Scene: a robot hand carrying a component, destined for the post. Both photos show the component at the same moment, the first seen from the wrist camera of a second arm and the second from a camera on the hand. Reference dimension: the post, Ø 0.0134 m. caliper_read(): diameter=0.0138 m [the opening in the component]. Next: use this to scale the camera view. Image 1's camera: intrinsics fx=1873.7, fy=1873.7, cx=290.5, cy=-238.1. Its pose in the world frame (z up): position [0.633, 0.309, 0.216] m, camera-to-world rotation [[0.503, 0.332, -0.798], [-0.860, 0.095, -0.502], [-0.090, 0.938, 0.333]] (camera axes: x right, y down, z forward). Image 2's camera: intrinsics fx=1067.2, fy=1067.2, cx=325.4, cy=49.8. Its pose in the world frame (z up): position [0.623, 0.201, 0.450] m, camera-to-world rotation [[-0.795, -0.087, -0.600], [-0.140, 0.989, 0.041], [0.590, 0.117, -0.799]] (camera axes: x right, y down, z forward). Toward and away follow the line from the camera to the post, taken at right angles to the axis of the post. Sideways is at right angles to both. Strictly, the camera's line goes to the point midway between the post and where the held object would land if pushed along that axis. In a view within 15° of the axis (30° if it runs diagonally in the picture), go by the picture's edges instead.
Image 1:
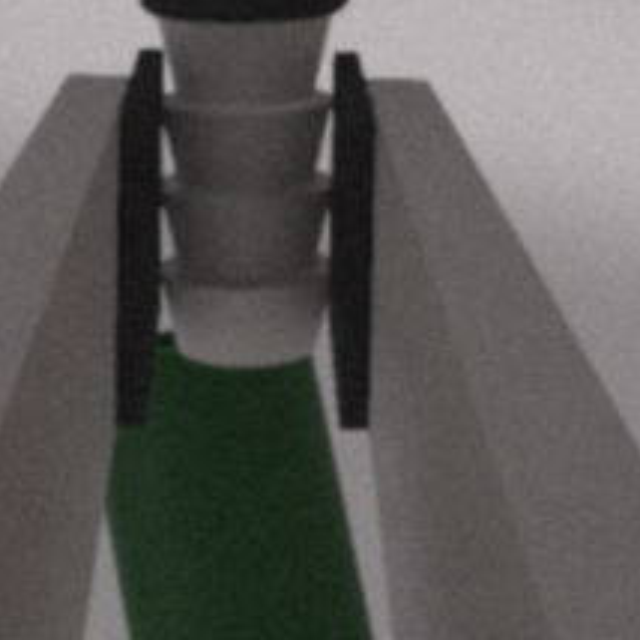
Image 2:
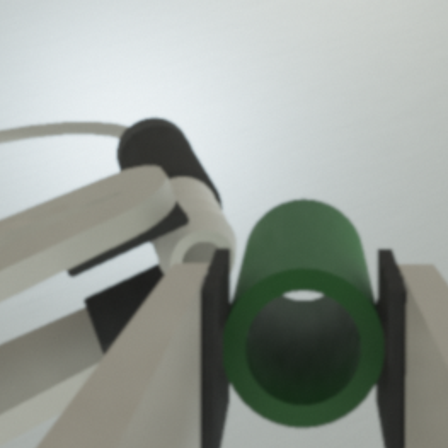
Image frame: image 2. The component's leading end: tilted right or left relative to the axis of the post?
right
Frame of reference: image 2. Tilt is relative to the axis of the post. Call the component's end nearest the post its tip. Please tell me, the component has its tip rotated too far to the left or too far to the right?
Too far to the right.
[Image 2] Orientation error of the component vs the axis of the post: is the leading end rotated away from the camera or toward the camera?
away
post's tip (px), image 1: (247, 344)
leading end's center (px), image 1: (189, 333)
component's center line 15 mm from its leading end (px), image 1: (227, 519)
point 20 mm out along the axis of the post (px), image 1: (250, 609)
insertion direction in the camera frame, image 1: [-0.01, -1.00, 0.00]
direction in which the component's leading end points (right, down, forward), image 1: [-0.22, -0.96, 0.19]
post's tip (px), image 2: (203, 261)
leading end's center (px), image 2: (304, 257)
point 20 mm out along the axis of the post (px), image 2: (225, 310)
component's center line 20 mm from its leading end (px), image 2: (303, 291)
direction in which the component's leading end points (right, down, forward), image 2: [-0.02, -0.05, 1.00]
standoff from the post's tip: 3.7 mm
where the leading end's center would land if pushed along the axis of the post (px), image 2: (298, 250)
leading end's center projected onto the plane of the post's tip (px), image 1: (189, 289)
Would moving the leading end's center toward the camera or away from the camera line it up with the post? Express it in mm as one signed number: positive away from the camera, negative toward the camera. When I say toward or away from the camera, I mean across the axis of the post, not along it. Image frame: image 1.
-15.1
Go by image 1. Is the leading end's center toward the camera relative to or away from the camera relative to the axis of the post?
away
